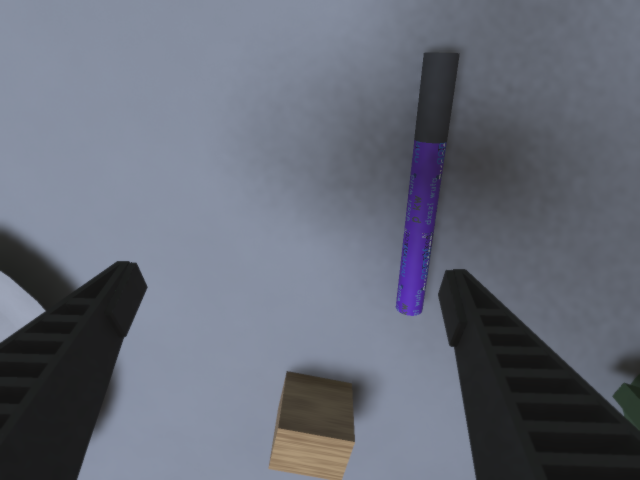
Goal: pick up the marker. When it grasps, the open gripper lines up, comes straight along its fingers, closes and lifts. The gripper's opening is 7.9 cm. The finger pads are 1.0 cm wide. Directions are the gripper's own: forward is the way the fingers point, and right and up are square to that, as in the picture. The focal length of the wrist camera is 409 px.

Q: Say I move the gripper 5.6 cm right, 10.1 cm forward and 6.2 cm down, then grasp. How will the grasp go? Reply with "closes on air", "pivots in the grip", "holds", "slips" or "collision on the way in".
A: holds

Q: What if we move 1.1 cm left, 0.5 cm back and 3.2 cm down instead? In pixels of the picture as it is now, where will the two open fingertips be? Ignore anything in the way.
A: (134, 354) and (387, 361)

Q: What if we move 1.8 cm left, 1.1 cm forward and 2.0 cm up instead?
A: (62, 188) and (375, 194)
